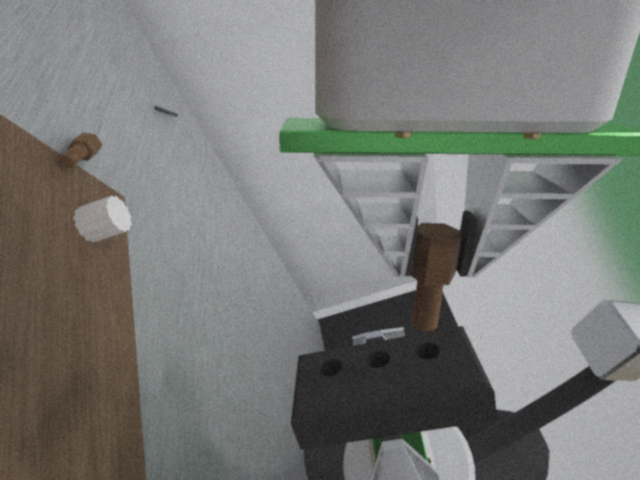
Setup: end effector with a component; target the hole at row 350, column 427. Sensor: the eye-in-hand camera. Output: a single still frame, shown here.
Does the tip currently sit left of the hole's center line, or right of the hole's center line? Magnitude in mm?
Right, 0.6 mm

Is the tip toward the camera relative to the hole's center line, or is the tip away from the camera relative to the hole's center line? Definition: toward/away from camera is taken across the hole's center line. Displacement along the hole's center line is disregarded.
Toward

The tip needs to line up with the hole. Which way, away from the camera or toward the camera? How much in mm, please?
Away, 8.7 mm

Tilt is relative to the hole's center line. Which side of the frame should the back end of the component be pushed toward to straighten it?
Left

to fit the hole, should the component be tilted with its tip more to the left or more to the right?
right

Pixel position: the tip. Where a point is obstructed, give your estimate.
[424, 324]

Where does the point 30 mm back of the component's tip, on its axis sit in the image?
[434, 252]

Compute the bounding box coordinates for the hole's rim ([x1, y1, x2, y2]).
[415, 342, 439, 359]

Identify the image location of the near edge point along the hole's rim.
[428, 359]

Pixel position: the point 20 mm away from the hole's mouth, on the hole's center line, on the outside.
[420, 311]

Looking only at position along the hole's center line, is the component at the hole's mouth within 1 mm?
No

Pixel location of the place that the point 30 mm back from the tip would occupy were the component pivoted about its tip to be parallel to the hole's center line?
[411, 254]

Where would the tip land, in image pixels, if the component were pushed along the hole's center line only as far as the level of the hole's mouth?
[431, 366]
